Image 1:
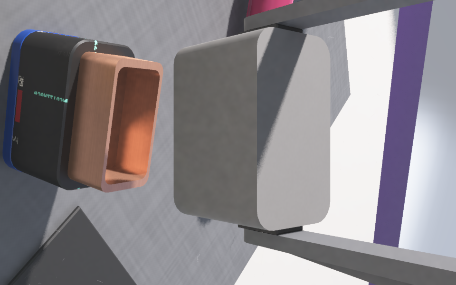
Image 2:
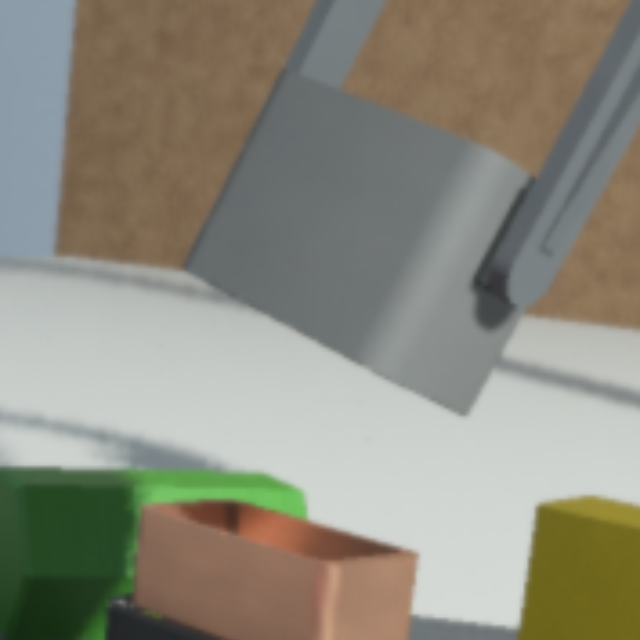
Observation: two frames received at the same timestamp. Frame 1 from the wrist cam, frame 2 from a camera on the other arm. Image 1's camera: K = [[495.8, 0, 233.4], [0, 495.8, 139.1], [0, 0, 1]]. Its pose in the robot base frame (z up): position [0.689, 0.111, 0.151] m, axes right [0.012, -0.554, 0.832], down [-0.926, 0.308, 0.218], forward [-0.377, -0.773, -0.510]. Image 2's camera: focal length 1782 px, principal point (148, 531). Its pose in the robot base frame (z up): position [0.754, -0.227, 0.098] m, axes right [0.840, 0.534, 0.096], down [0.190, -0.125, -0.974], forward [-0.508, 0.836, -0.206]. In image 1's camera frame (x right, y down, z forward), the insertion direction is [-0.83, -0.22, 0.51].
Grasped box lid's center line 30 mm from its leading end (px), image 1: (289, 129)
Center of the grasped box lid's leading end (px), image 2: (320, 341)
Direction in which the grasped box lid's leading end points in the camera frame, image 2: [-0.45, 0.88, 0.16]
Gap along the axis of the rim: 29.0 mm
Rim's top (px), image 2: (275, 529)
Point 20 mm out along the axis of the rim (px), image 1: (183, 140)
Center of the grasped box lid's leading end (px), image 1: (210, 131)

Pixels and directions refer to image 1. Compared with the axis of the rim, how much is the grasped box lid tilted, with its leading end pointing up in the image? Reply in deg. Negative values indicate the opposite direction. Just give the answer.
-9

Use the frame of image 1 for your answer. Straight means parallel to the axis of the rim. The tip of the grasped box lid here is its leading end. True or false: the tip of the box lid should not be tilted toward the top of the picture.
False
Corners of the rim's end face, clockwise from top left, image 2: (132, 504), (230, 497), (427, 554), (330, 566)
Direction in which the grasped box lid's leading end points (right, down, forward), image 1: [-0.66, 0.00, 0.75]

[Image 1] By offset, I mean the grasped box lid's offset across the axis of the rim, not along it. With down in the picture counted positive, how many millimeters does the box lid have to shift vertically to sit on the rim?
4.6 mm

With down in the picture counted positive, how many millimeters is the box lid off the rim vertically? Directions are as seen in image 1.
-4.6 mm
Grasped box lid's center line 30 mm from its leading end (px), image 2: (418, 152)

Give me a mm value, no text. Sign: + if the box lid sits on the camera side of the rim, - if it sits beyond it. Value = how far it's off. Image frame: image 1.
0.7

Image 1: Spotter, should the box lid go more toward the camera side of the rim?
No
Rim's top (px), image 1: (133, 126)
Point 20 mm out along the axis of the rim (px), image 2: (290, 397)
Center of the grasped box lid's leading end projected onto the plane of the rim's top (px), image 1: (135, 111)

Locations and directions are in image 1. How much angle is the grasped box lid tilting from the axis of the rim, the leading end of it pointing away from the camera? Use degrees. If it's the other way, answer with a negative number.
+19

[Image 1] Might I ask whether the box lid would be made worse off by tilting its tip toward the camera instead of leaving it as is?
No

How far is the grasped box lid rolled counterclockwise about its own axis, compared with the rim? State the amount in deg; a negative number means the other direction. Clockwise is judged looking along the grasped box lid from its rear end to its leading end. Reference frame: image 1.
-1
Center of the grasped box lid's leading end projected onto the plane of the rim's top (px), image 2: (297, 536)

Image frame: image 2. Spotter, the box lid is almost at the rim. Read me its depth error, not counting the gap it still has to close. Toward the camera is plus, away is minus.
+3.3 mm

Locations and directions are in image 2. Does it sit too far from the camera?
No.
